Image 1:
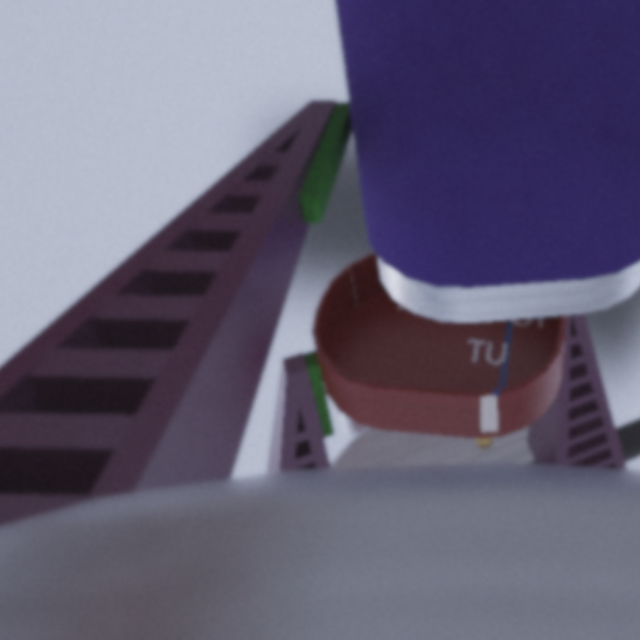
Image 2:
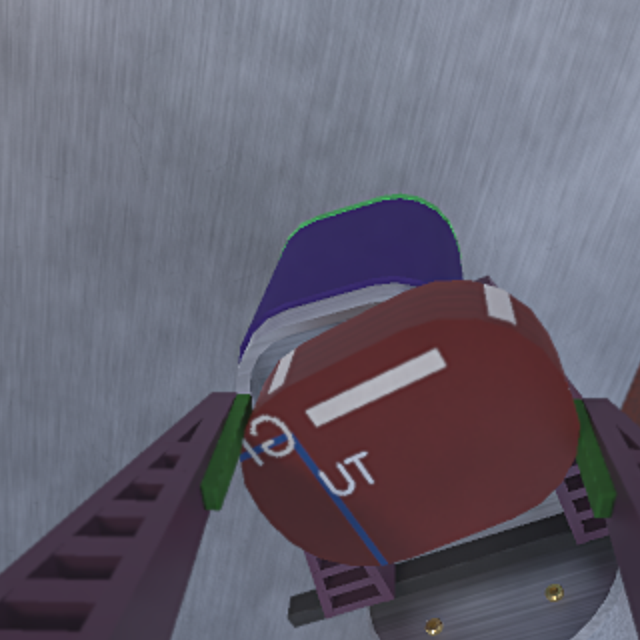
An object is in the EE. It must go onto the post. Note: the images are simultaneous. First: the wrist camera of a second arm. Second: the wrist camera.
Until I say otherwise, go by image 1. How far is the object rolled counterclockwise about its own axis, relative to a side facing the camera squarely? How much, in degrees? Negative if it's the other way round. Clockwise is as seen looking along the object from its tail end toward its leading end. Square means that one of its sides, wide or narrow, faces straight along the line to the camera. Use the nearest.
+13
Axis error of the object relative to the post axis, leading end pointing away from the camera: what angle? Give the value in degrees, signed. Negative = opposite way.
-1
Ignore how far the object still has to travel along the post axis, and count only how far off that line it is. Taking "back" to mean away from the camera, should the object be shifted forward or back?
forward
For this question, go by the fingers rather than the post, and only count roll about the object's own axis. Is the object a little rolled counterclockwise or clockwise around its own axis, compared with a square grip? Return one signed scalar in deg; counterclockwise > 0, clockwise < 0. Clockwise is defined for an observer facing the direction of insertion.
+29
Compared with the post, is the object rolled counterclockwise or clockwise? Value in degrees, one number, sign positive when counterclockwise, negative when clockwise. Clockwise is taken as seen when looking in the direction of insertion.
+12
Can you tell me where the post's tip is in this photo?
(514, 245)
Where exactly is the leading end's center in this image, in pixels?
(440, 314)
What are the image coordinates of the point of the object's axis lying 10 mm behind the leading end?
(442, 345)
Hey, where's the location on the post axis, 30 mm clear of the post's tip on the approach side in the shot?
(511, 356)
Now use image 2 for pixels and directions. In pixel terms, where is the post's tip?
(352, 387)
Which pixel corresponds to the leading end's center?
(408, 407)
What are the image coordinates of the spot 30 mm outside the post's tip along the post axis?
(339, 481)
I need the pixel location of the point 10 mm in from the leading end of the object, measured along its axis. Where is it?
(406, 441)
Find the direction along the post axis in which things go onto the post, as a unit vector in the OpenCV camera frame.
[0.03, -0.56, 0.83]
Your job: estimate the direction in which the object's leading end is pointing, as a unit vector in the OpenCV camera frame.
[0.04, -0.54, 0.84]
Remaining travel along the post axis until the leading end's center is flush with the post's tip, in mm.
23.6 mm
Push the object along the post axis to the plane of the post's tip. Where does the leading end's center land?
(409, 341)
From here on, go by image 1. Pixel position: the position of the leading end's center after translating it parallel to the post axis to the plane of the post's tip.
(434, 225)
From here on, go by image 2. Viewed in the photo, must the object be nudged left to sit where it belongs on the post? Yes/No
Yes
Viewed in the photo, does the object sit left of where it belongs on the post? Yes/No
No
